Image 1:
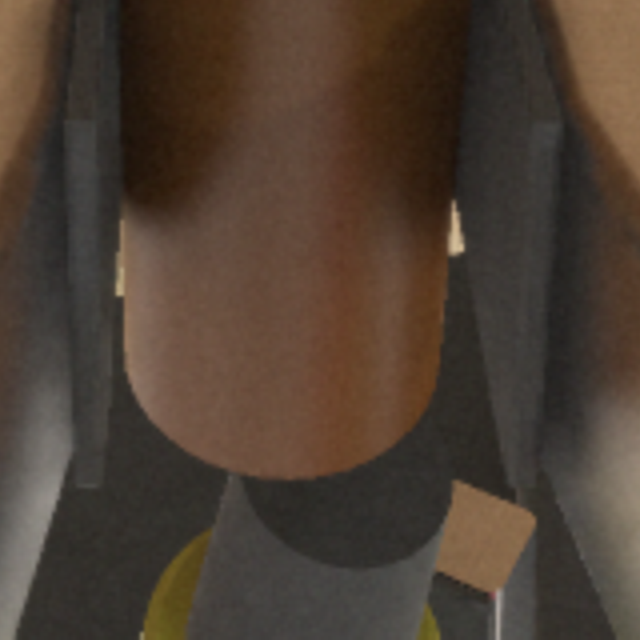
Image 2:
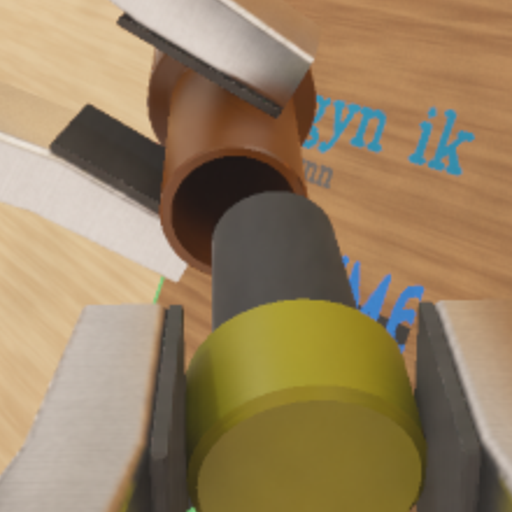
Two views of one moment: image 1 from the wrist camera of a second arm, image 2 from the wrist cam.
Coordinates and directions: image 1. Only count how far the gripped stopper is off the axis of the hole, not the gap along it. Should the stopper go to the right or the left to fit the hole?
It should go to the left.
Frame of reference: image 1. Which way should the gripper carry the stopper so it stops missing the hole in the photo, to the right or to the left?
It should carry it to the left.
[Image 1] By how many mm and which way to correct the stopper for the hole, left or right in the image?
4.8 mm left
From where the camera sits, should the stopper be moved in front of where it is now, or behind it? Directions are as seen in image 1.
in front
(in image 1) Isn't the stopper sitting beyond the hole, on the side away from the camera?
Yes
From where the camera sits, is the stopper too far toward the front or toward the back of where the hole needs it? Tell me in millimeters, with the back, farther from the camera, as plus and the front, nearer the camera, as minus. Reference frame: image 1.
+3.0 mm
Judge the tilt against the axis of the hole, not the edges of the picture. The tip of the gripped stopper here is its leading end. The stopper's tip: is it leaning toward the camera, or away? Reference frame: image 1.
toward
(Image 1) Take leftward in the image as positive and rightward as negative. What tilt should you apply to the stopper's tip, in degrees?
7°
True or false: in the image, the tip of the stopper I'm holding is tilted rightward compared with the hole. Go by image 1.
True
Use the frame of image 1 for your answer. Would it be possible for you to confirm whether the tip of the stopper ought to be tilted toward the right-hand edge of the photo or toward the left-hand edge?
It ought to be tilted toward the left-hand edge.
